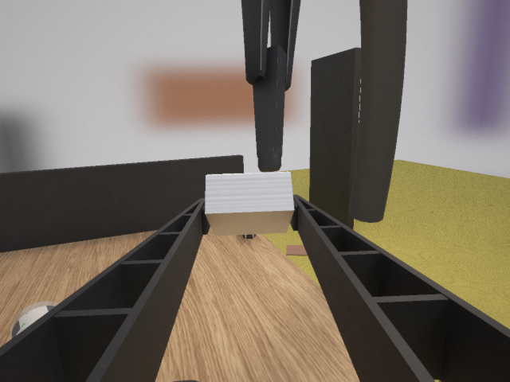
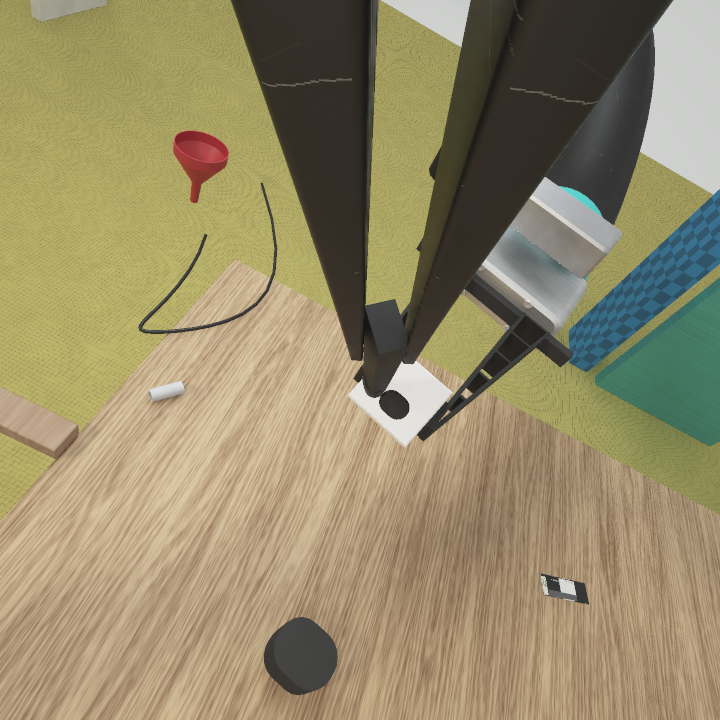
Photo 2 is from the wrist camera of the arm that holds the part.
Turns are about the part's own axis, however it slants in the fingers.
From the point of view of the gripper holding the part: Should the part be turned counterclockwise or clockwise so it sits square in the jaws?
clockwise
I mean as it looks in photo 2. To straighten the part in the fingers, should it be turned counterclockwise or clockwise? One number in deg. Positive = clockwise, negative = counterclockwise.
19
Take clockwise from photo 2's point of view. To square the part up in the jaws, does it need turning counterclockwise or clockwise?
clockwise
